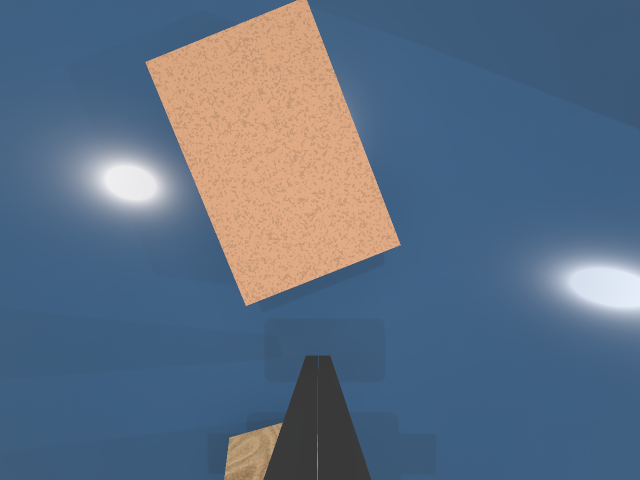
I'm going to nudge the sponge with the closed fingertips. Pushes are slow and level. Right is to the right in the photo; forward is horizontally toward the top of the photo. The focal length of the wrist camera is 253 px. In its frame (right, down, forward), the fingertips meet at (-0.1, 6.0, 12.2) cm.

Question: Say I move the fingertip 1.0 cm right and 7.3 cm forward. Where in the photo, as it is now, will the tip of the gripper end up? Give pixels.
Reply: (340, 213)

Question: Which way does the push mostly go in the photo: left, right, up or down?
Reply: up

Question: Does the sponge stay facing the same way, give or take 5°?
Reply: No.
